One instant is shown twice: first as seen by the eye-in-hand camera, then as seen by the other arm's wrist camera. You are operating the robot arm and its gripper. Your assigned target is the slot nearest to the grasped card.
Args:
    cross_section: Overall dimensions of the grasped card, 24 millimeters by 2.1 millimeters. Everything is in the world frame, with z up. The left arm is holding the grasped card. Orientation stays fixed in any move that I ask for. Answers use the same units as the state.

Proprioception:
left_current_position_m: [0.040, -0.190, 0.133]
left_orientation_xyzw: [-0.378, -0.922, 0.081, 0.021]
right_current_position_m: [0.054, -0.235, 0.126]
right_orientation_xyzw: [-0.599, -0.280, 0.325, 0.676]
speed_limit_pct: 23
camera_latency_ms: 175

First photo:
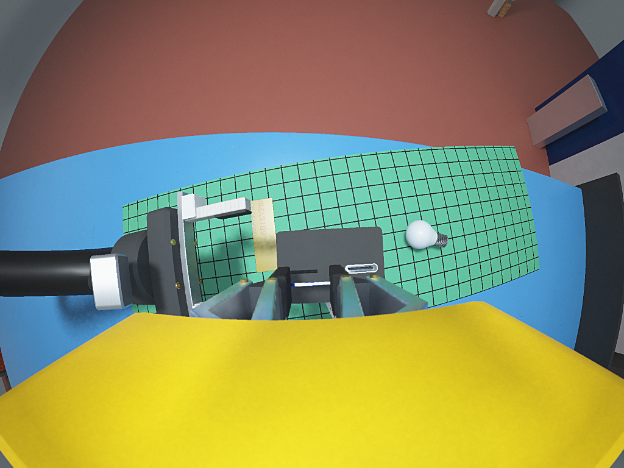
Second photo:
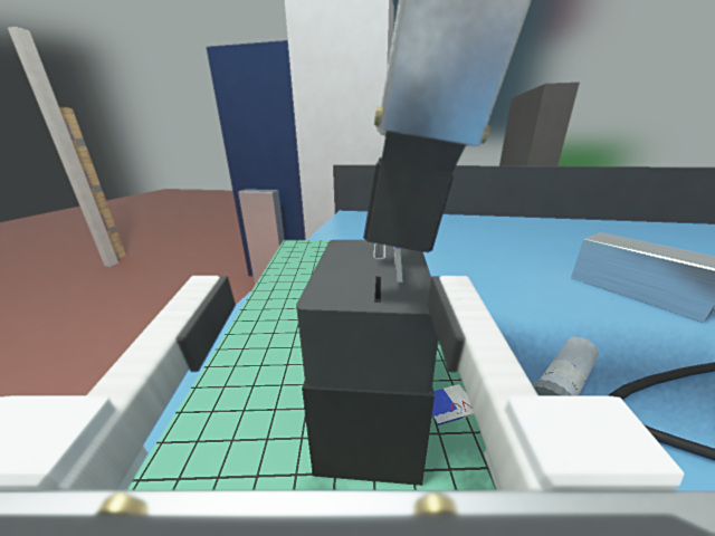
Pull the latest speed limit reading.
23%
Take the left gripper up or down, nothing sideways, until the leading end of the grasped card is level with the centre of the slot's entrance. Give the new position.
[0.040, -0.190, 0.127]
